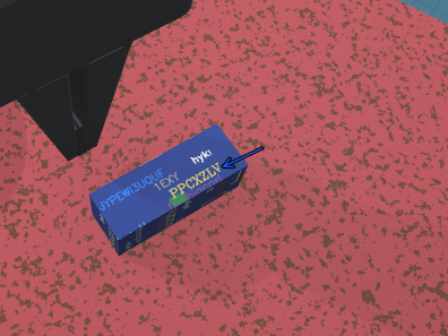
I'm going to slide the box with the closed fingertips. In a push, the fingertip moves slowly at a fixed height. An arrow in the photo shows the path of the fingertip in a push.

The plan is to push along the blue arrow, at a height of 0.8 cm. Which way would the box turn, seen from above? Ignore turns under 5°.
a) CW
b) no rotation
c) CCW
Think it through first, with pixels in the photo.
The push goes from (262, 148) to (223, 166).
In the photo, it goes mostly left.
The center of mass is at (167, 190).
The push's line passes through the center of mass.
Pushing left, through the center of mass, slides it with almost no turn.
Answer: b
